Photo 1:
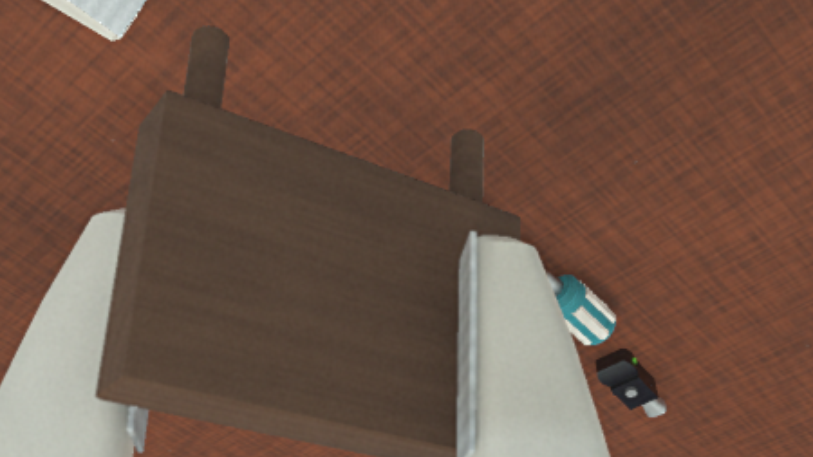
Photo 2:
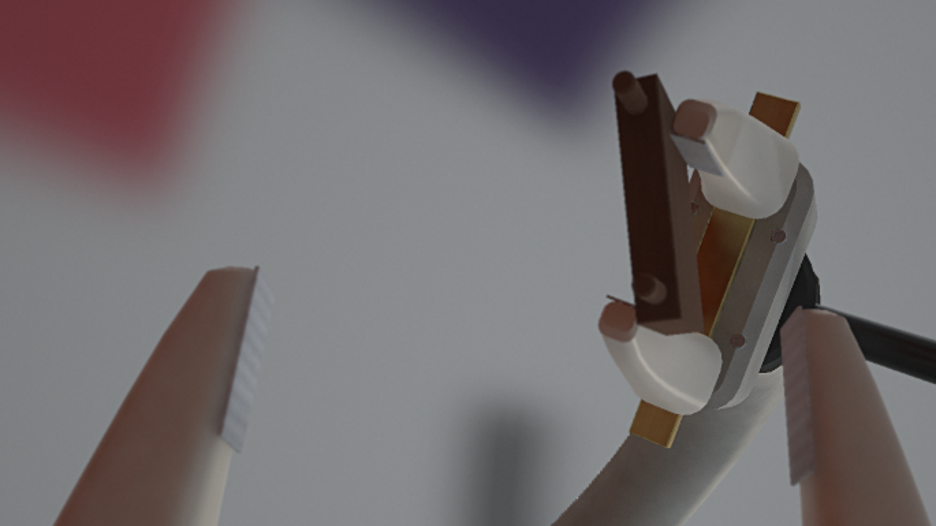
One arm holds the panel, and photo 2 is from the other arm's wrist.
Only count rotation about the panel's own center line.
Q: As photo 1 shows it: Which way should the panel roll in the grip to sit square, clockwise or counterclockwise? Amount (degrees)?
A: 27° counterclockwise
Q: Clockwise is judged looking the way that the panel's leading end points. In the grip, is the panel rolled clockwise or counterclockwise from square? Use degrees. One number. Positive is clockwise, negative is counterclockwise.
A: 27
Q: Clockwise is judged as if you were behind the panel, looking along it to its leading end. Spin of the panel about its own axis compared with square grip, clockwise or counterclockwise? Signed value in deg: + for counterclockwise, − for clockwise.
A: -27
